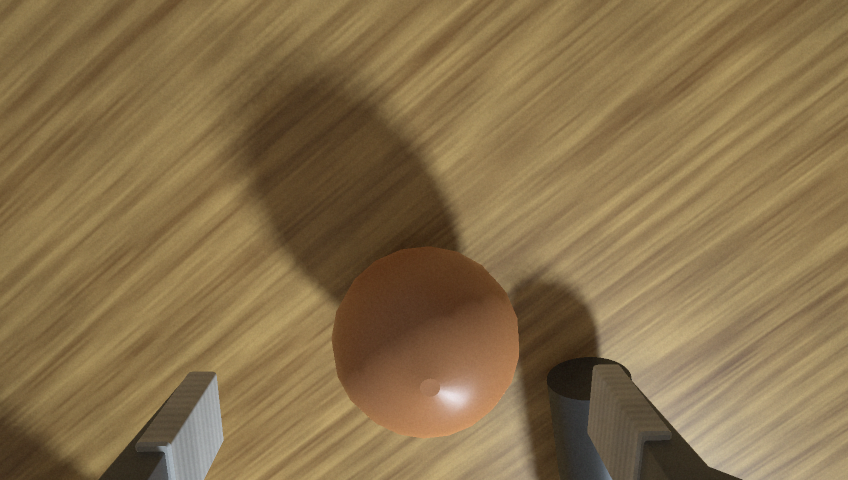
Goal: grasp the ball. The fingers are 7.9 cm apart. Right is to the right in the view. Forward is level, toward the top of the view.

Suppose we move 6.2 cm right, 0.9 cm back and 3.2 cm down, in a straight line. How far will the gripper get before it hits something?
All the way

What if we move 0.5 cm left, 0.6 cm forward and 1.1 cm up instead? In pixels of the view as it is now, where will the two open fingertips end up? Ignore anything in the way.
(173, 413) and (584, 404)
